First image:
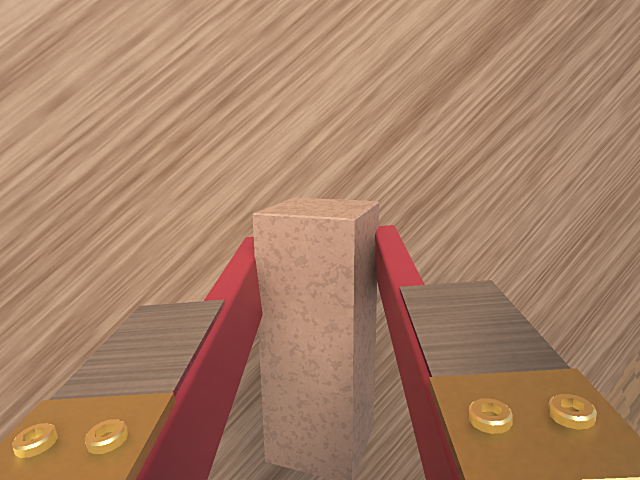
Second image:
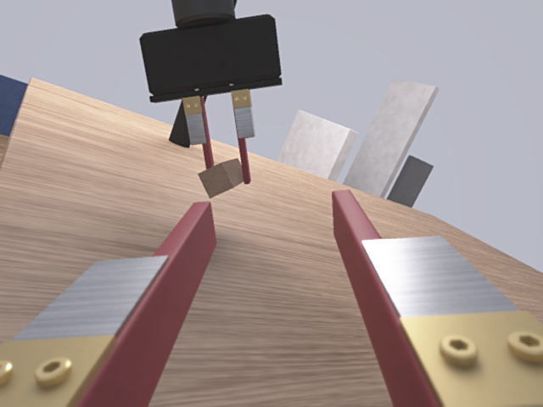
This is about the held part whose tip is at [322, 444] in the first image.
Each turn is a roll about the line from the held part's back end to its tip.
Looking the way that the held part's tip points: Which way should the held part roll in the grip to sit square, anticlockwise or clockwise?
anticlockwise

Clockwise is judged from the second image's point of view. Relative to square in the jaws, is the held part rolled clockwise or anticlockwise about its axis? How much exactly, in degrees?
18° anticlockwise

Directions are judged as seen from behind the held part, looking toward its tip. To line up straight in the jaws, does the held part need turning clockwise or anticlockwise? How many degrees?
18° anticlockwise

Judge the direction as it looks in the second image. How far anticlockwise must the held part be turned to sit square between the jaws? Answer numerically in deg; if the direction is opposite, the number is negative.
-18
